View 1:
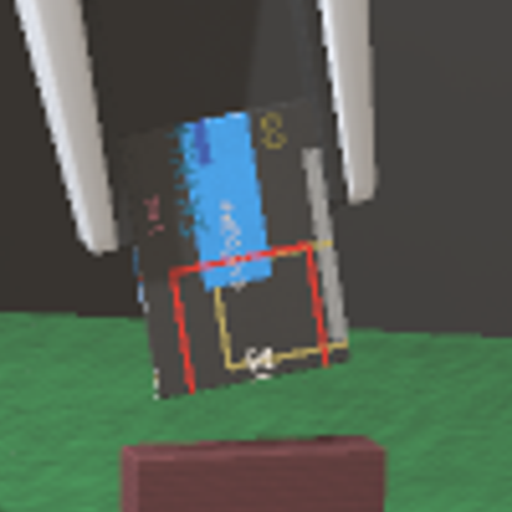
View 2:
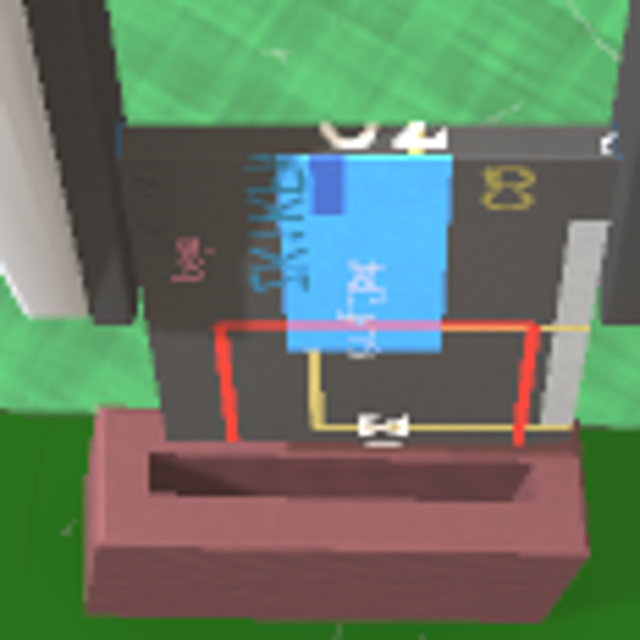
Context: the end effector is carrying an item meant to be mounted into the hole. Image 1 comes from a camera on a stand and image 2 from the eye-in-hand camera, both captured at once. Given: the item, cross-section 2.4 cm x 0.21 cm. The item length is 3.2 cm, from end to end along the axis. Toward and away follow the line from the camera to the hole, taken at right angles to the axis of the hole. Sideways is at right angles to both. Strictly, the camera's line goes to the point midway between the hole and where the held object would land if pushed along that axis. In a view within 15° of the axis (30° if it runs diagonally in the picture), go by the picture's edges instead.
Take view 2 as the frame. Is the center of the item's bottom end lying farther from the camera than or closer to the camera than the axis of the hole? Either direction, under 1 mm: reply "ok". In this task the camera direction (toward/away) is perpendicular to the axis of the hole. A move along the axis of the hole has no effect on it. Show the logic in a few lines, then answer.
View 2: leading end at [367, 428], hole at [345, 478]
View 1: leading end at [254, 379], hole at [253, 445]
Let g be the gap along the axis, d the offset away from view 2's camera, and s the offset to the right in view 2
s ≈ 0.1 mm
In view 2 it looks 3.3 mm out along the axis: 0.41 g + 0.91 d = 3.3
In view 1 it looks 8.0 mm out along the axis: 0.98 g + 0.18 d - 0.03 s = 8.0
Solving: g = 8.2 mm, d = -0.1 mm
=> ok

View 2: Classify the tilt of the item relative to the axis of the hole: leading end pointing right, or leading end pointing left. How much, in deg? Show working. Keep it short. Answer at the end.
Leading end at [367, 428]
30 mm back along its center line: [368, 161]
If it were straight, that would be at [470, 179]
The difference has a component of 101.1 px left
At about 20.64 px/mm, that's 101.1 / 20.64 = 4.9 mm
Its top leans asin(4.9 / 30) = 9° that way, so its leading end points right
=> 9 degrees right

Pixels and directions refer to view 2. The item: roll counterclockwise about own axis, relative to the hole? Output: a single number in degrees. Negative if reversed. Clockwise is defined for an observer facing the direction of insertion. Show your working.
Across its leading end, its midline runs from [167, 427] to [568, 428]
Matched to the hole, that would run from [167, 436] to [567, 419]
So it's rolled about 3° clockwise
=> -3

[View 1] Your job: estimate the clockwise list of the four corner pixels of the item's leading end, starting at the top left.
[157, 397], [347, 359], [350, 361], [160, 399]

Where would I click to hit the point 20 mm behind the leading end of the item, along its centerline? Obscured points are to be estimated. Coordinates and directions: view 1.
[228, 217]

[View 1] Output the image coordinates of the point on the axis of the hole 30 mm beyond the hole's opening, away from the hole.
[255, 199]

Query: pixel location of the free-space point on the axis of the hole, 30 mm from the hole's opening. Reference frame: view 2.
[437, 256]

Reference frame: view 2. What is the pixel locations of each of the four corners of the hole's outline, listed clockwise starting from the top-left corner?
[149, 453], [534, 462], [538, 502], [150, 494]

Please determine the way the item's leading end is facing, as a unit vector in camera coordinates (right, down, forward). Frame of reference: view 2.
[0.02, 0.50, 0.87]

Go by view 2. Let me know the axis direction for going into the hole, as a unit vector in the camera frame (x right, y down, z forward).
[-0.14, 0.47, 0.87]

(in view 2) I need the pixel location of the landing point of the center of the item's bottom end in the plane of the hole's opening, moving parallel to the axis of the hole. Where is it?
[346, 480]

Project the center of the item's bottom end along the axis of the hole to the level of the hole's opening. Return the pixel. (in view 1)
[253, 445]
